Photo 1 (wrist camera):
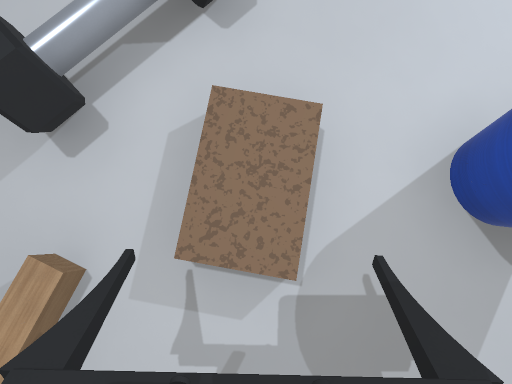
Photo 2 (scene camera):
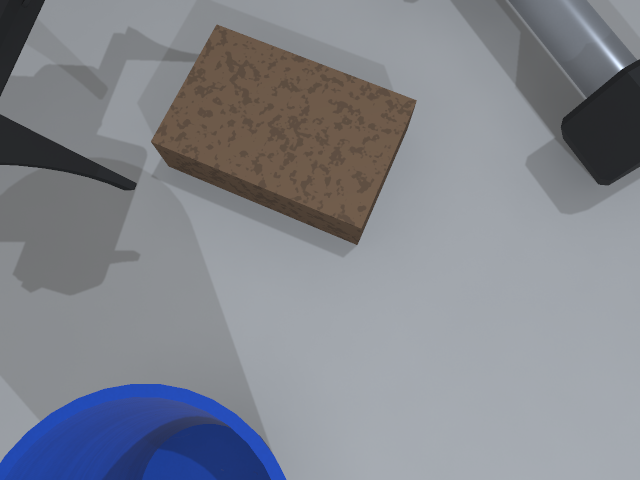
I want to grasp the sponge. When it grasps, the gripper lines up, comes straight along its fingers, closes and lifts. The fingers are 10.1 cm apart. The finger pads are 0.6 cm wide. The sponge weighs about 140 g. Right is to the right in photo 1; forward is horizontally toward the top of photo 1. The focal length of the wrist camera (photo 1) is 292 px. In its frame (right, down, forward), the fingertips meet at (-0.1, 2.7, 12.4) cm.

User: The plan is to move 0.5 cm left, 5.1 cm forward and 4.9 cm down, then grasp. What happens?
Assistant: It's held firmly, and lifts cleanly.
